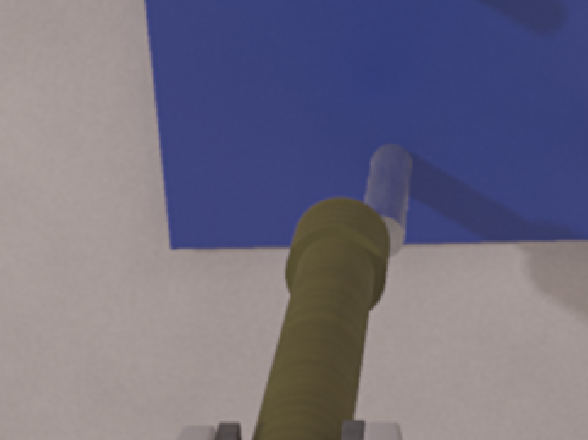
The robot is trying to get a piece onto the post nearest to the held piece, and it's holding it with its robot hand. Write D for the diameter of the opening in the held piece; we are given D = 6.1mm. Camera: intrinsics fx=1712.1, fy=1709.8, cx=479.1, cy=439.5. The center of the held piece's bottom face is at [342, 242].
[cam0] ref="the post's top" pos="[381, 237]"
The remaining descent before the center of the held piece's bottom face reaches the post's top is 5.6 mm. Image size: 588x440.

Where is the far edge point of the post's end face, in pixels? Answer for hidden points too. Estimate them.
[377, 258]

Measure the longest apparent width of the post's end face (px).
46 px

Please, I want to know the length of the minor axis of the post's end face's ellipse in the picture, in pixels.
43 px

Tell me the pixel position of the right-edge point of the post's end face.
[403, 241]

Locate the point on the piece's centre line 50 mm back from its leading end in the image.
[306, 417]

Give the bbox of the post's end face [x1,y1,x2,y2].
[358, 216, 403, 259]

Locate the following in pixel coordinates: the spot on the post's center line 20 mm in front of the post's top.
[373, 295]

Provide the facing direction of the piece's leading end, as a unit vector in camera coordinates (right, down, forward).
[-0.01, -0.43, 0.90]

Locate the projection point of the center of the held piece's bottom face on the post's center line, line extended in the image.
[379, 252]

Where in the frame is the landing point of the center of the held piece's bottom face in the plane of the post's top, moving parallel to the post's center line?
[345, 227]

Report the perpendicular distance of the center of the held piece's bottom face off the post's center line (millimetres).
4.5 mm
